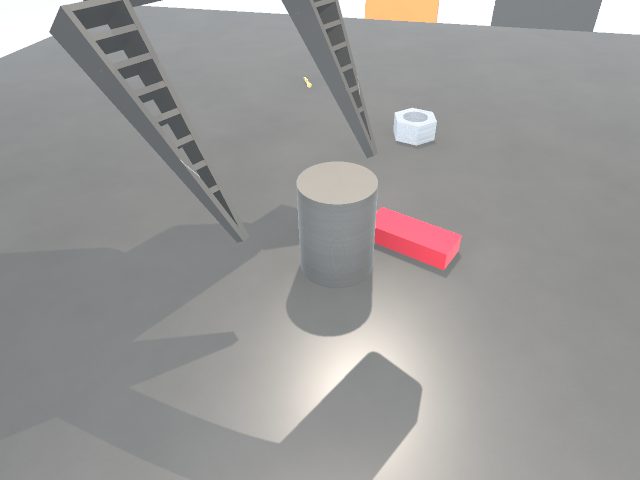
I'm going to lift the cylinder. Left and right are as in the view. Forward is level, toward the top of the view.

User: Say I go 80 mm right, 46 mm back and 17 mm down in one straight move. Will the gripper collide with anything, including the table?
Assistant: No
